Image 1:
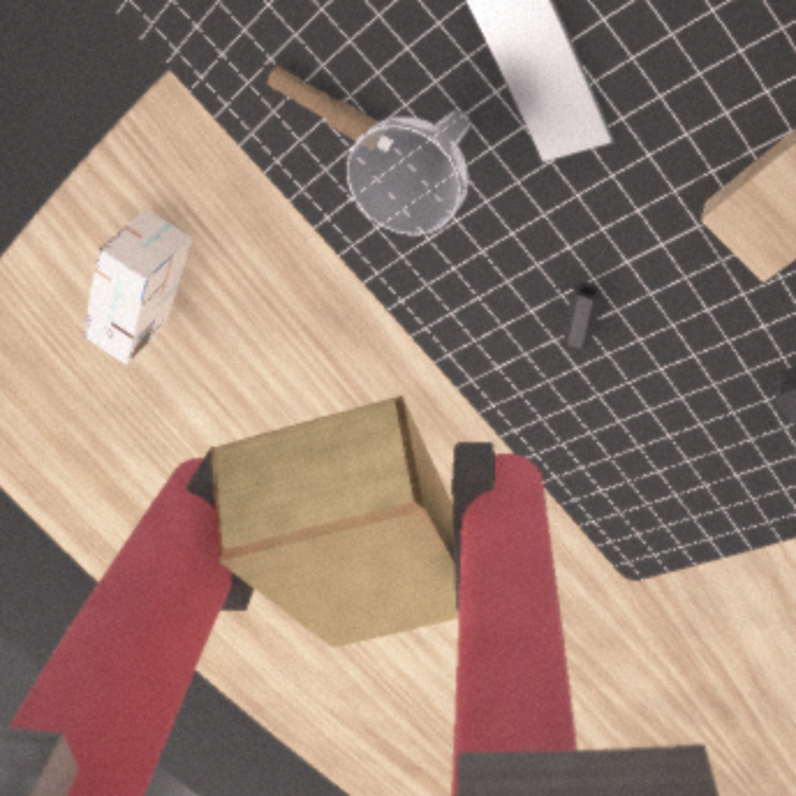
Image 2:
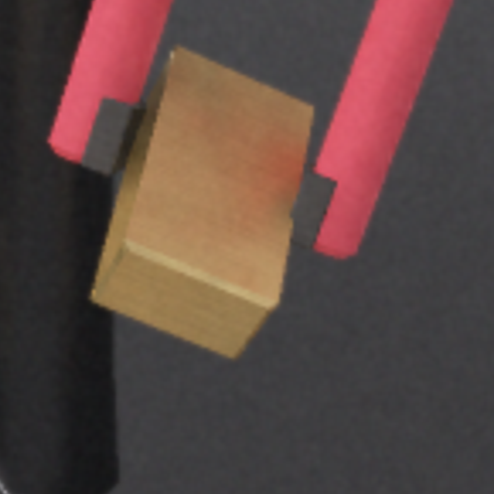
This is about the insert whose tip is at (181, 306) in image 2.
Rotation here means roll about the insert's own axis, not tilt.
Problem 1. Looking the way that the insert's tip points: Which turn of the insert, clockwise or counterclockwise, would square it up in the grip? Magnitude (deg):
11.6° clockwise
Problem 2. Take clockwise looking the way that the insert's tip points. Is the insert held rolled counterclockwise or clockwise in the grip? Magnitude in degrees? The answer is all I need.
11.6° counterclockwise
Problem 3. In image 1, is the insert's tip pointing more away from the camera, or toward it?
away
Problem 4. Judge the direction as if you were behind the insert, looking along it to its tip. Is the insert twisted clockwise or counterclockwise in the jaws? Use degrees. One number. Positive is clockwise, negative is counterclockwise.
-11.6
